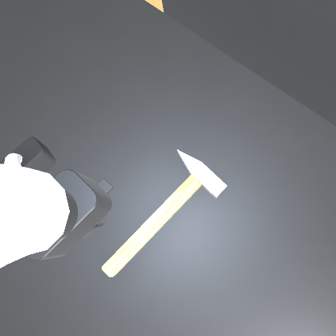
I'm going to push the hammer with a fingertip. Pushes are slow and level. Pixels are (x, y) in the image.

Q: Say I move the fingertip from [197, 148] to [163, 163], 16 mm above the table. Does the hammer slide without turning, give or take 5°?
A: No
